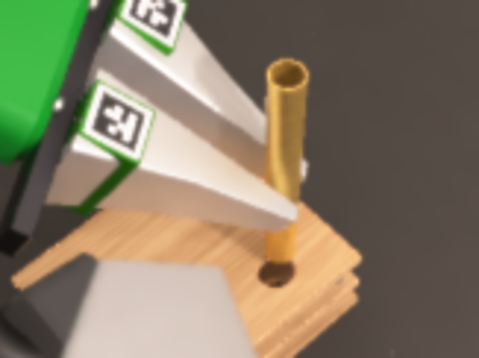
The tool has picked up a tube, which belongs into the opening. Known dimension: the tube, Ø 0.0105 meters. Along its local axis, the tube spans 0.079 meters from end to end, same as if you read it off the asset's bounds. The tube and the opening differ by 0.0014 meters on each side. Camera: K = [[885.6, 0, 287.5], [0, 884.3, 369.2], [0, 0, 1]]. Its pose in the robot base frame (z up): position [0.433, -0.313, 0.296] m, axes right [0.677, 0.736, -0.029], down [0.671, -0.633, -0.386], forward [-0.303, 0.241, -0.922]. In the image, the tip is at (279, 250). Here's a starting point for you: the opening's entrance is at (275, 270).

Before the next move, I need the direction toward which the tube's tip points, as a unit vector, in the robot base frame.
[0.00, -0.09, -1.00]
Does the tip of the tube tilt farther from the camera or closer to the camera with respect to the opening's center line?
Closer
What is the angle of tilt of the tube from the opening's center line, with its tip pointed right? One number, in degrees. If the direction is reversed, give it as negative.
-4
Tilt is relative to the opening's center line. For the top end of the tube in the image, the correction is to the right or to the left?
left
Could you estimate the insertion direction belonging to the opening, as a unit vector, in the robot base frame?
[0.00, 0.00, -1.00]
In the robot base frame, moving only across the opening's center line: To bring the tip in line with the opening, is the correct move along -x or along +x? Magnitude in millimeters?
3.6 mm +x
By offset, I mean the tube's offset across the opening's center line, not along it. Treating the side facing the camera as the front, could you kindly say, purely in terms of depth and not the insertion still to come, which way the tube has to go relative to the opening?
Toward the front
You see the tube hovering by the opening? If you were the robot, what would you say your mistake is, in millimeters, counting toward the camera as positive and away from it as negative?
-6.0 mm
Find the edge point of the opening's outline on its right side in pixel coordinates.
(295, 268)
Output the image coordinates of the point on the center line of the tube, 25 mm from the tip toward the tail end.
(281, 204)
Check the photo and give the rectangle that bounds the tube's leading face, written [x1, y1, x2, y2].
[263, 237, 294, 263]
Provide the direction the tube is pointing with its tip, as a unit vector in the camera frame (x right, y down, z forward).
[-0.03, 0.44, 0.90]
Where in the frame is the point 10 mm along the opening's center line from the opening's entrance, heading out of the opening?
(274, 255)
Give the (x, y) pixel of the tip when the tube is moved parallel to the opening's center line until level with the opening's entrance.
(279, 254)
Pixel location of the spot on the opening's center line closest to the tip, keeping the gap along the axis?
(275, 266)
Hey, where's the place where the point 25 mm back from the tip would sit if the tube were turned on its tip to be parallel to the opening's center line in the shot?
(276, 208)
